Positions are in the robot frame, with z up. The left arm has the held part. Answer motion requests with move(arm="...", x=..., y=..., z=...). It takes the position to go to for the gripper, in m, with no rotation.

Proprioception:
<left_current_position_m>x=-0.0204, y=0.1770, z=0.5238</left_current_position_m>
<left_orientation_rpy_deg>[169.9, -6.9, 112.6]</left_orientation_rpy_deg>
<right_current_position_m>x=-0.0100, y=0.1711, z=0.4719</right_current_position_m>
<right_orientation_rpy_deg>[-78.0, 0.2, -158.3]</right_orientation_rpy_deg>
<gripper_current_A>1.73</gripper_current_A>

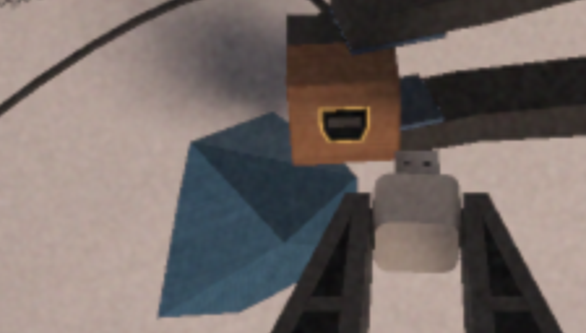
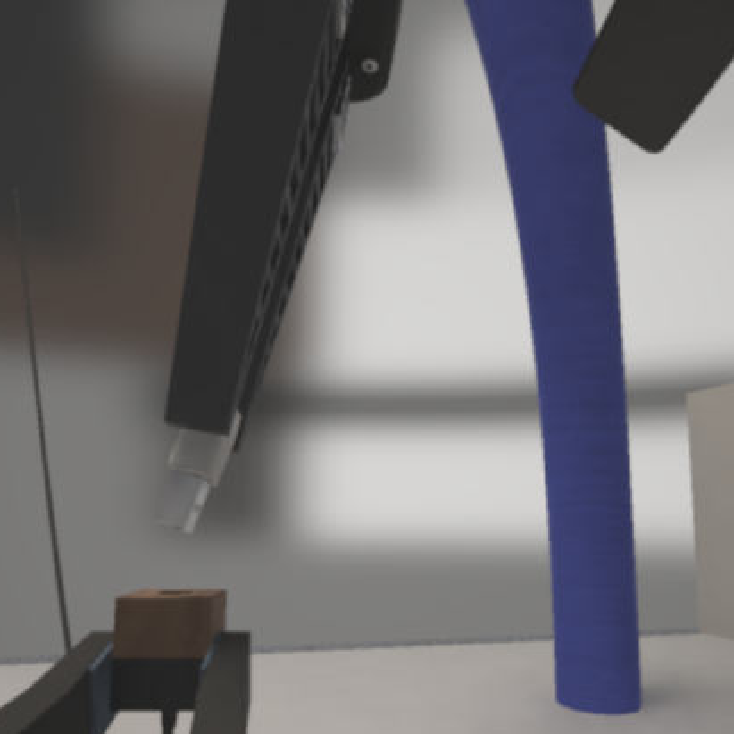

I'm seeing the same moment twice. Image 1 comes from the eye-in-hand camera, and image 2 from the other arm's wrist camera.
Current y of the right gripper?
0.1711

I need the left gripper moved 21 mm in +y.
move(arm="left", x=-0.0204, y=0.1980, z=0.5238)
